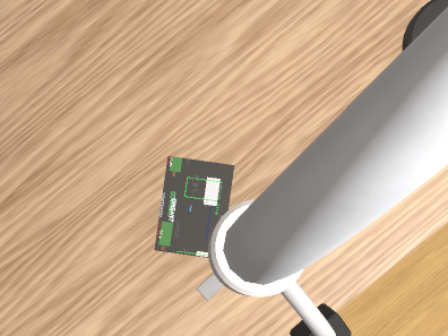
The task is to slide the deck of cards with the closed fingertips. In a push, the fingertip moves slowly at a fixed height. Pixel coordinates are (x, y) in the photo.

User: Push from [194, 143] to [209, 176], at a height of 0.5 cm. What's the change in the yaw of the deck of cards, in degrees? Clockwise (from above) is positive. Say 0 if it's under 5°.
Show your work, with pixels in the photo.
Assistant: In the photo, it goes mostly down.
The center of mass is at [194, 208].
The push's line passes right of the center of mass.
Pushing down, right of the center of mass, turns it clockwise.
Answer: 13
